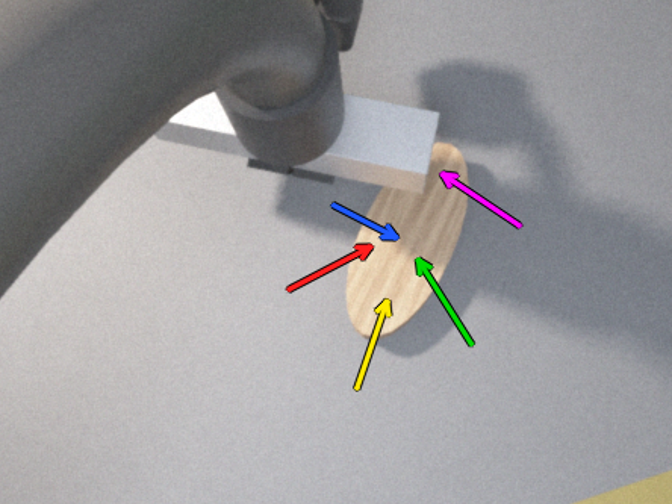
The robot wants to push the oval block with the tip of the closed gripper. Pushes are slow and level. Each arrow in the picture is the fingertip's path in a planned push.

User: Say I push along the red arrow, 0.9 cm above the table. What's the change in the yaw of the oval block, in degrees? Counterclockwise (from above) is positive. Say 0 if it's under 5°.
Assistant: 0
